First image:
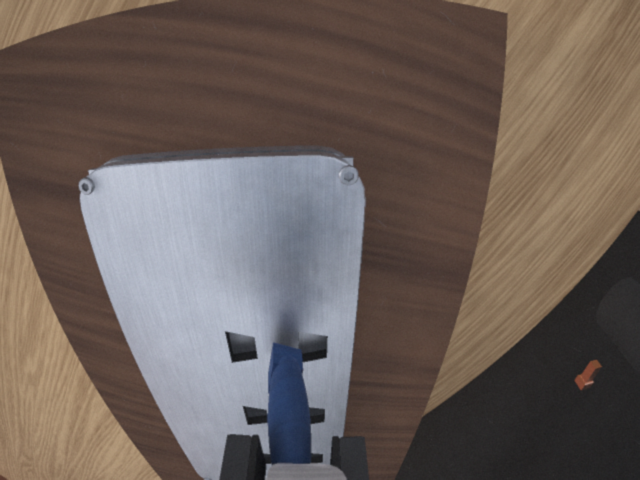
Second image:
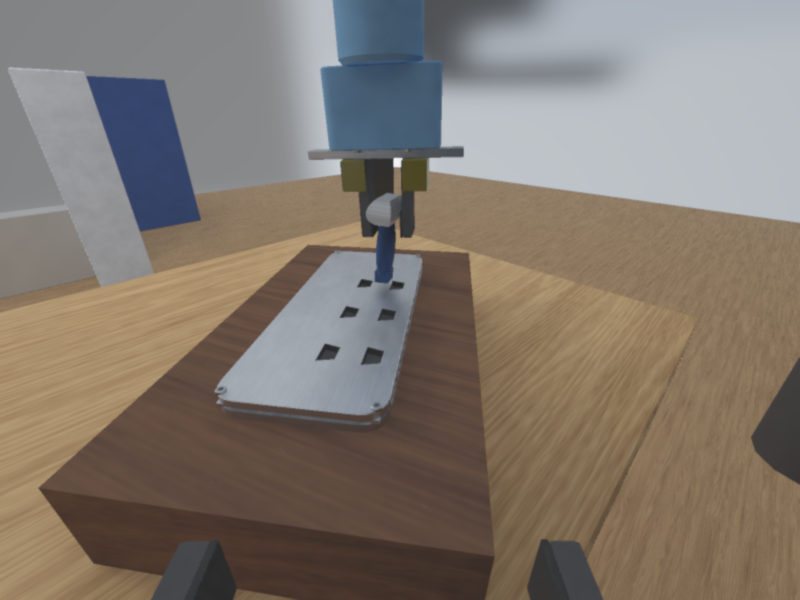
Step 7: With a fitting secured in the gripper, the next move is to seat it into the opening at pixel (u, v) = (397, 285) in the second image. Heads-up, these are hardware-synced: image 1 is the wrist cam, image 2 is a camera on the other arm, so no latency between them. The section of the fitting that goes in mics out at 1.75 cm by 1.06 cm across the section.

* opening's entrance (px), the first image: (313, 347)
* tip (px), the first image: (284, 358)
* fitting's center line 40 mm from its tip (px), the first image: (290, 454)
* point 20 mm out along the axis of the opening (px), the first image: (314, 389)
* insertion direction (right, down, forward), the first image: [-0.03, -0.46, 0.89]
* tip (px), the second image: (384, 279)
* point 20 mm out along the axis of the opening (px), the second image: (397, 262)
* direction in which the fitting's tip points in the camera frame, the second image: [-0.07, 0.88, 0.48]
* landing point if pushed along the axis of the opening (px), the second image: (384, 285)
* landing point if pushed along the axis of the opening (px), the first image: (284, 349)
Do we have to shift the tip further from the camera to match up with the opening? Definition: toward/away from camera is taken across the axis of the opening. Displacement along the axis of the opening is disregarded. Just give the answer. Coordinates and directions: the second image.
no
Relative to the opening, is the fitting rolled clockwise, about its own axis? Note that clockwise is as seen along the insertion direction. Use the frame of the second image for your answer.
yes
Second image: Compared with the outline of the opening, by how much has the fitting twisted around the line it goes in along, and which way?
Clockwise, 10.5°.
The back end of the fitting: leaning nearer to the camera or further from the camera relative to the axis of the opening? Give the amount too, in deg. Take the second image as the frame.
nearer, 0.9 deg
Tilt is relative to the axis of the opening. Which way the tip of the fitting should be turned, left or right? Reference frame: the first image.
It should be turned to the right.
